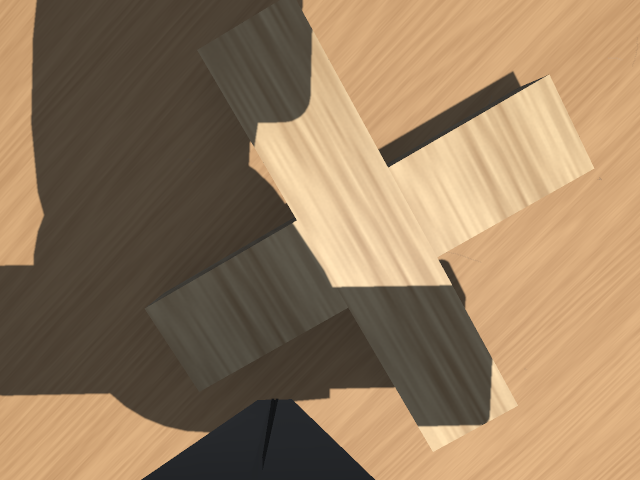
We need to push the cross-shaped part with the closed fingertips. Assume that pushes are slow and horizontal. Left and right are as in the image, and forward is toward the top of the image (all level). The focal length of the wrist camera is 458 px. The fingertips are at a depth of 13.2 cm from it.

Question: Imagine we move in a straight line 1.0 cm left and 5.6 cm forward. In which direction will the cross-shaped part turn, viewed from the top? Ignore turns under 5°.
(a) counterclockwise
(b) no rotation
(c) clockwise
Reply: c
